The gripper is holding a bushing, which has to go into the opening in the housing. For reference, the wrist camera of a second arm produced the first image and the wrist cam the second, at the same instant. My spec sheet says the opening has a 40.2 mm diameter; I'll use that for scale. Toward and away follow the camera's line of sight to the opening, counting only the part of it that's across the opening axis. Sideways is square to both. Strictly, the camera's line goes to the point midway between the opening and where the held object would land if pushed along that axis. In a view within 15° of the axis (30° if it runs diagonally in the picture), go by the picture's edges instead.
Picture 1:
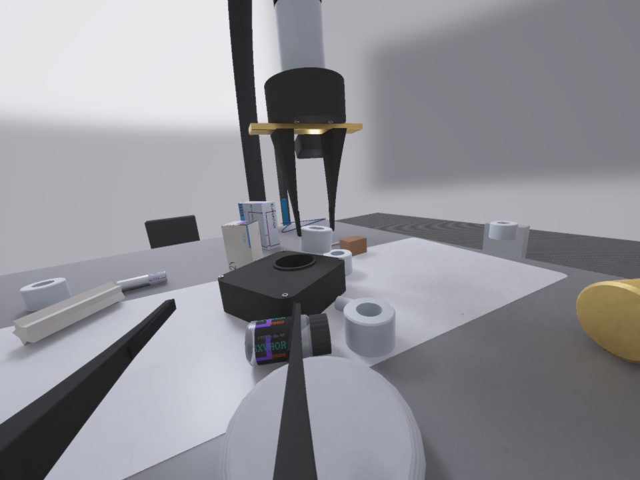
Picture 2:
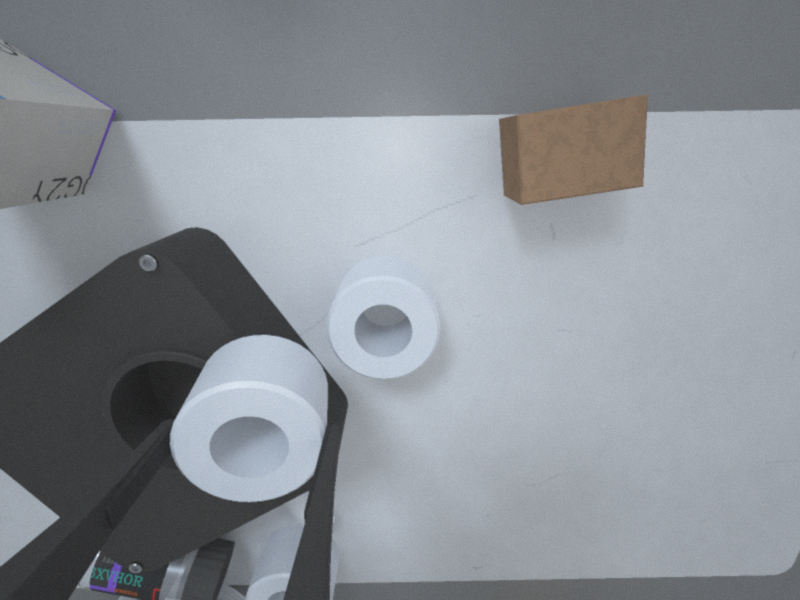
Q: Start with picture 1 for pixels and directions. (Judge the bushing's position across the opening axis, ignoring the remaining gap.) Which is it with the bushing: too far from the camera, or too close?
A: Too far from the camera, 20.9 mm.
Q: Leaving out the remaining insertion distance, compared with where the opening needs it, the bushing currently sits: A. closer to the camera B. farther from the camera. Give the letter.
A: B
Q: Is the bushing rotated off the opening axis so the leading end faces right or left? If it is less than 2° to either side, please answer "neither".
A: left
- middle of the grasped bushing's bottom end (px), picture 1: [315, 249]
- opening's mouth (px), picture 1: [294, 260]
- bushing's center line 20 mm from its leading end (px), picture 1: [316, 232]
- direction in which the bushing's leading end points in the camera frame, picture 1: [-0.06, 0.98, 0.21]
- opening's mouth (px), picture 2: [177, 418]
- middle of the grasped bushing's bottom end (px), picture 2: [265, 390]
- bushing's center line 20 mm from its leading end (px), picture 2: [253, 435]
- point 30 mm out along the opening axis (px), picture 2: [117, 494]
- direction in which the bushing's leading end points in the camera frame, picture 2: [-0.15, -0.38, 0.91]
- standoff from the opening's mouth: 3.7 mm
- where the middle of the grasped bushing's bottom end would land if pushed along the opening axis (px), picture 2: [268, 383]
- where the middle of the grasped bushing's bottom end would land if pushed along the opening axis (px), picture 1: [315, 252]
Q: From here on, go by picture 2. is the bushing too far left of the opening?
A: no
